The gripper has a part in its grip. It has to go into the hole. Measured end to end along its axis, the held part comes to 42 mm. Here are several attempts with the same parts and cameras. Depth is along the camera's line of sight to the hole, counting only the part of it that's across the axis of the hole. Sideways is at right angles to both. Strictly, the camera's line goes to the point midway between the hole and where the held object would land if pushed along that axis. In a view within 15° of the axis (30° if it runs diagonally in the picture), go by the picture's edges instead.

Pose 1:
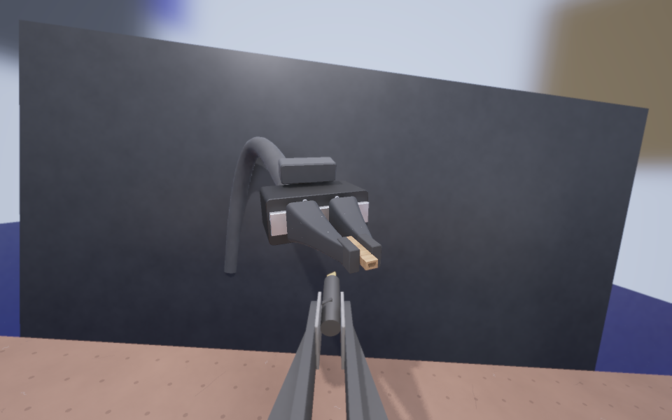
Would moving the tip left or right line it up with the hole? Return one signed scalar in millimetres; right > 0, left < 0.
22.8
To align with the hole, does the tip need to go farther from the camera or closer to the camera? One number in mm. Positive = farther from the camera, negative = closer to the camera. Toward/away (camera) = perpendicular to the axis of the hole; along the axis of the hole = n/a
20.0
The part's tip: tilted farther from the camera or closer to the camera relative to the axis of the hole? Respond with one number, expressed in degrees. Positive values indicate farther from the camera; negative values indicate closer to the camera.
14.0
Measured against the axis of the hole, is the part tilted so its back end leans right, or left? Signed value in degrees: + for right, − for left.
-17.2
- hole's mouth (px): (371, 264)
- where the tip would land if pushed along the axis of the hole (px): (329, 270)

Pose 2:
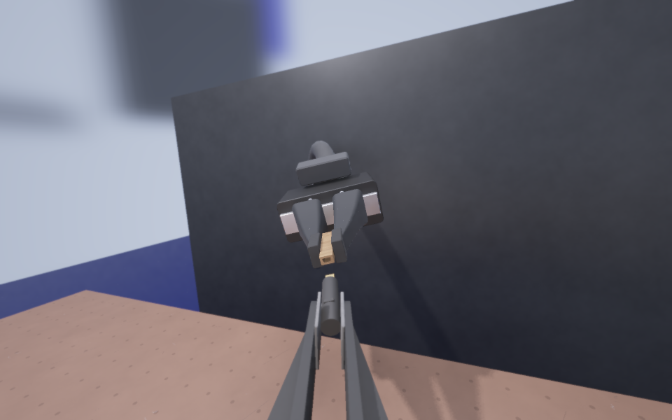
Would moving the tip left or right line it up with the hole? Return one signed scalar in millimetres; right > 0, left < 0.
-2.5
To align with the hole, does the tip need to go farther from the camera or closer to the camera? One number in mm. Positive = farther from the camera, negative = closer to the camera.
-0.7
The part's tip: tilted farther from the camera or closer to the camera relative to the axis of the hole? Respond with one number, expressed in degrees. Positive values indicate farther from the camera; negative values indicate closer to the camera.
2.0
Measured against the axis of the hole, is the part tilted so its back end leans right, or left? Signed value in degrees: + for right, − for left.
1.9
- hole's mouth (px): (326, 259)
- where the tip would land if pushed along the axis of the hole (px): (330, 261)
